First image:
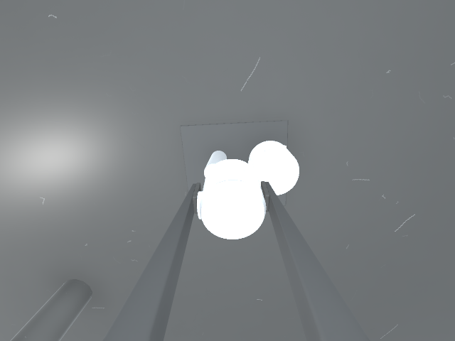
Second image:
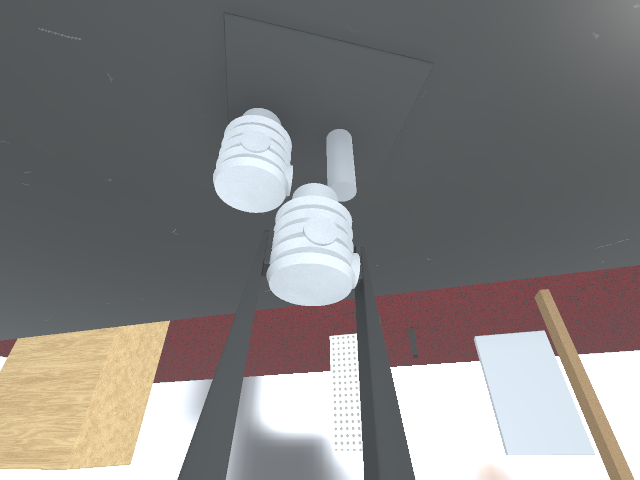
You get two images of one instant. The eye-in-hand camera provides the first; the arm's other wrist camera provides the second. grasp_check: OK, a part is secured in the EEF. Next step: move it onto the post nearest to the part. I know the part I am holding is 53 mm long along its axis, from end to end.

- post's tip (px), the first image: (213, 173)
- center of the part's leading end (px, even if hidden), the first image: (231, 174)
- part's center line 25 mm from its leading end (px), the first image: (232, 189)
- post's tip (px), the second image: (342, 192)
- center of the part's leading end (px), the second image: (315, 200)
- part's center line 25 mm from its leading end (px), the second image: (313, 235)
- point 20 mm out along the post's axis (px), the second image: (343, 220)
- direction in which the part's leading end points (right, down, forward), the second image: [0.01, -0.77, 0.64]
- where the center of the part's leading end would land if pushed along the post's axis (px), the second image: (315, 189)
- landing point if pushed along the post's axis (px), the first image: (231, 171)
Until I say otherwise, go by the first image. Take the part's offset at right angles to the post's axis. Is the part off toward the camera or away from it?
toward
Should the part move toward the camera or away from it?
away
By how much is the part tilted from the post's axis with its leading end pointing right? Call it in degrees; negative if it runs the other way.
-4
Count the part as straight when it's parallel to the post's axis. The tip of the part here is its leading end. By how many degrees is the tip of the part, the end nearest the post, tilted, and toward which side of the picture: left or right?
4° to the left
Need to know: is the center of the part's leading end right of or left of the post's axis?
right
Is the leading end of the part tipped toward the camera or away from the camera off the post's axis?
toward
